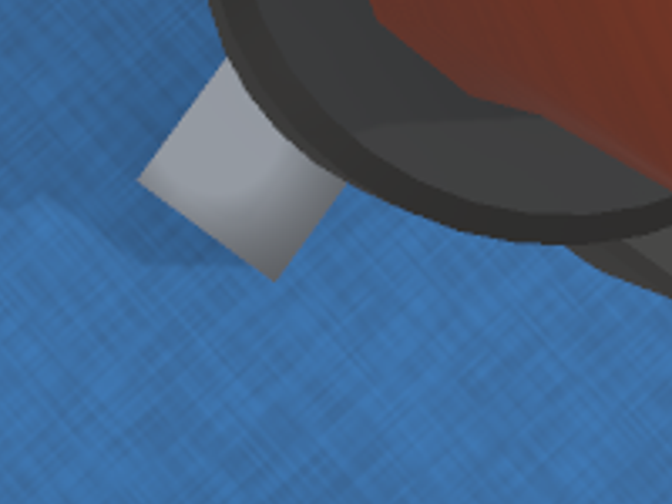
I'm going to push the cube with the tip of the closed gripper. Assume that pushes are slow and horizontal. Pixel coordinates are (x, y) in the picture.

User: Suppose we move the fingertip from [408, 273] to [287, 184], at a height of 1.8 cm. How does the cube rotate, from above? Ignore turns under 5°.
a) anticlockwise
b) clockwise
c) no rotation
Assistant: c
